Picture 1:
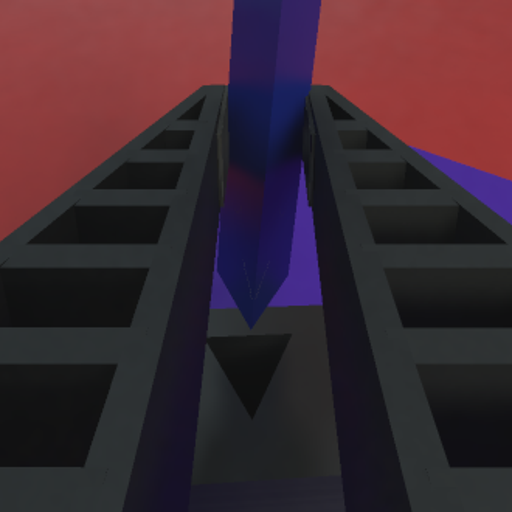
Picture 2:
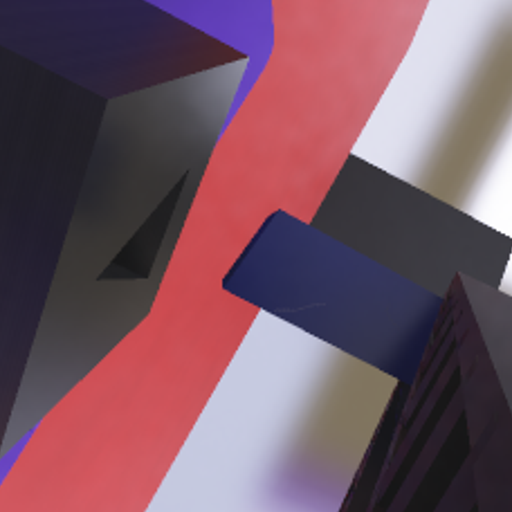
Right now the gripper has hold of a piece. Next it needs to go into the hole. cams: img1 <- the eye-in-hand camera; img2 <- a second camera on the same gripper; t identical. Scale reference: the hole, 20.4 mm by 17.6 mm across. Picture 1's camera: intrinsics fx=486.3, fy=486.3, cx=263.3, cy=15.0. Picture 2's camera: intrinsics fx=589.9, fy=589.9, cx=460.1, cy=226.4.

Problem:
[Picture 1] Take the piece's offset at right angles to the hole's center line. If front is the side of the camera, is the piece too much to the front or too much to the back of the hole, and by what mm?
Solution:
Too much to the back, 6.8 mm.
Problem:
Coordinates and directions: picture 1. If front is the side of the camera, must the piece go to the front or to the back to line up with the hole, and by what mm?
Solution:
To the front, 6.8 mm.
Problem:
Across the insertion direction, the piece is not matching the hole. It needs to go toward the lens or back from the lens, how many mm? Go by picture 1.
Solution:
Toward the lens, 6.8 mm.
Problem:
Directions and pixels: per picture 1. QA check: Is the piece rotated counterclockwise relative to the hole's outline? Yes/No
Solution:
No
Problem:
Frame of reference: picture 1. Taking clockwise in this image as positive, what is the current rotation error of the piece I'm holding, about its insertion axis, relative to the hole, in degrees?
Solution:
+4.3°
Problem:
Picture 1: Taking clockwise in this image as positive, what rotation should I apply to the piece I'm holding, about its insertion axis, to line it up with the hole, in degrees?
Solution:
-4.3°
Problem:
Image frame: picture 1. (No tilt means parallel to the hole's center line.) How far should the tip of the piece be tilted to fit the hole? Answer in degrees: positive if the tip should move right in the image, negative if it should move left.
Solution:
+2.6°
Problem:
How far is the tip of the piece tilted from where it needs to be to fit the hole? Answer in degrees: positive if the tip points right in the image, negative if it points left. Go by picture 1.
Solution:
-2.6°
